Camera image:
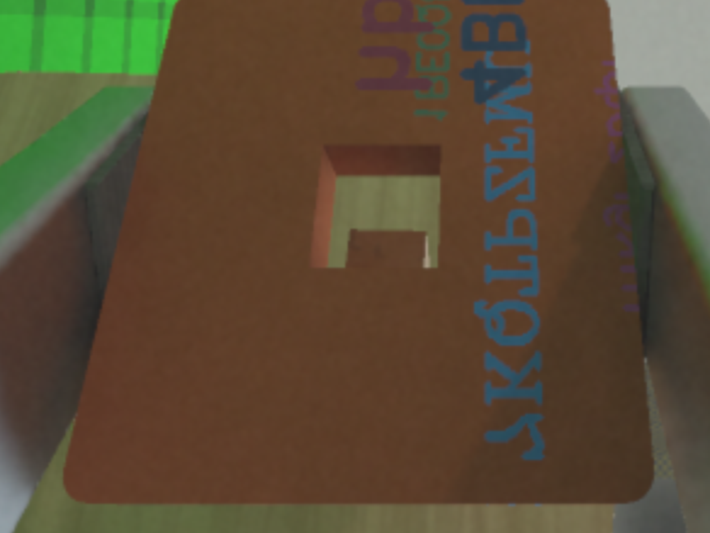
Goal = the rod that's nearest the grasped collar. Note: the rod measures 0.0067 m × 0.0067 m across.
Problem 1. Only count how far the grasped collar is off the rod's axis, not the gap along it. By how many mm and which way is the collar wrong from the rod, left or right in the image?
0.7 mm right

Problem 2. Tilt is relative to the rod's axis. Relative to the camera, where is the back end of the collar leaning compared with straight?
Toward the camera

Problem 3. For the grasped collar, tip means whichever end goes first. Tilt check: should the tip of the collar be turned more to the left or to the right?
left
